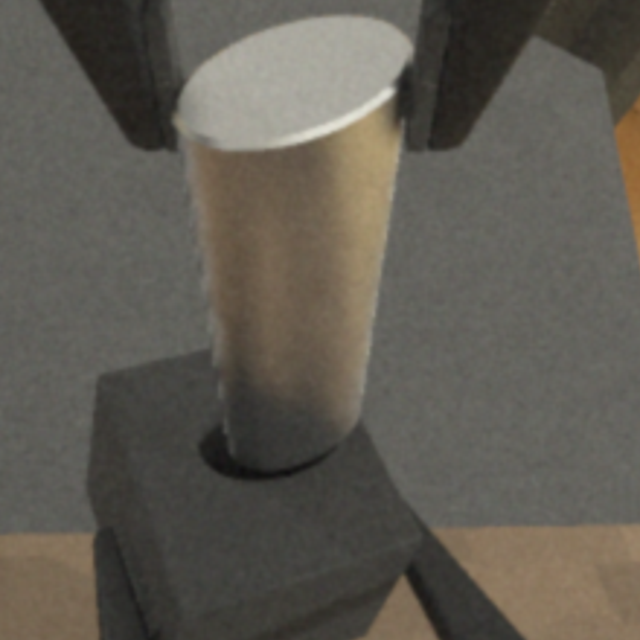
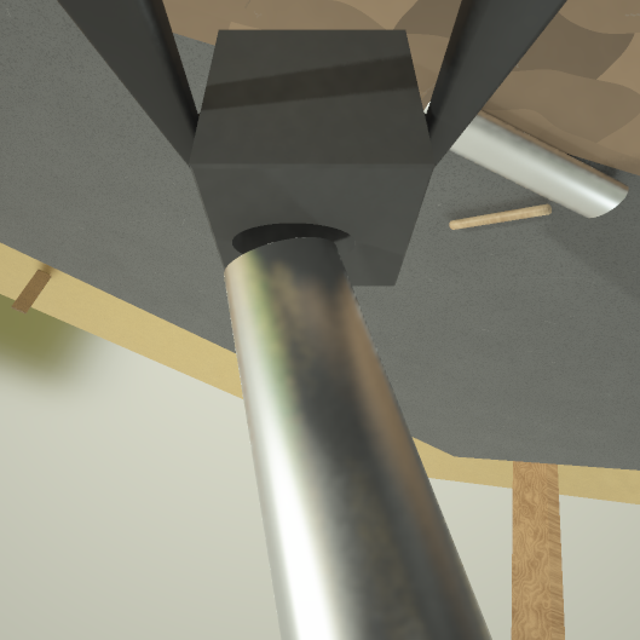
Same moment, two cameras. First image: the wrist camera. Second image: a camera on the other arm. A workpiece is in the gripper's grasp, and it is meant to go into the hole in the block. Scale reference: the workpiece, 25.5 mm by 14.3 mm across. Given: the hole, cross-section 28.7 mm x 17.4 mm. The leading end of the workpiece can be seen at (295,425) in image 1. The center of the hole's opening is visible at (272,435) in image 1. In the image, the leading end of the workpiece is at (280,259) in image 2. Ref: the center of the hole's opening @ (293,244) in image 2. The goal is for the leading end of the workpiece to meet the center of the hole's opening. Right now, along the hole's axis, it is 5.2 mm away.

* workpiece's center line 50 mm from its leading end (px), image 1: (295,307)
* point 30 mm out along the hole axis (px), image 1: (304,339)
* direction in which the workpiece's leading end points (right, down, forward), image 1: [0.00, 0.52, 0.85]
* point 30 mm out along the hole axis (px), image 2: (290,377)
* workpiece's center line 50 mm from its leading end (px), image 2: (353,524)
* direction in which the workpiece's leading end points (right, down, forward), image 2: [-0.26, -0.69, 0.68]
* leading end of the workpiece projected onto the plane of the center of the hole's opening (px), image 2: (281,239)
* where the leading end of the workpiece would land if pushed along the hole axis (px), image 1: (289,440)
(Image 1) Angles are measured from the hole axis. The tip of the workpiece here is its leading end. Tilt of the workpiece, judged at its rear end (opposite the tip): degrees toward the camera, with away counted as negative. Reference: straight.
15.6°
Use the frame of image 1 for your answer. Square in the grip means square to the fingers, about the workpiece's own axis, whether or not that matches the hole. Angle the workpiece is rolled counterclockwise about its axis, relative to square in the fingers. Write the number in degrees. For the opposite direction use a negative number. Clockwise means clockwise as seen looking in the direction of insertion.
24.6
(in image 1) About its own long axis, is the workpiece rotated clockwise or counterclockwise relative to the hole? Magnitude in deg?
counterclockwise, 2.5 deg
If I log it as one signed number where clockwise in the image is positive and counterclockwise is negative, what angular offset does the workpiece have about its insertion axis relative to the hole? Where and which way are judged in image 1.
-2.5°
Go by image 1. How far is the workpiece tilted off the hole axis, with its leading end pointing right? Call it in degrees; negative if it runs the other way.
6.6
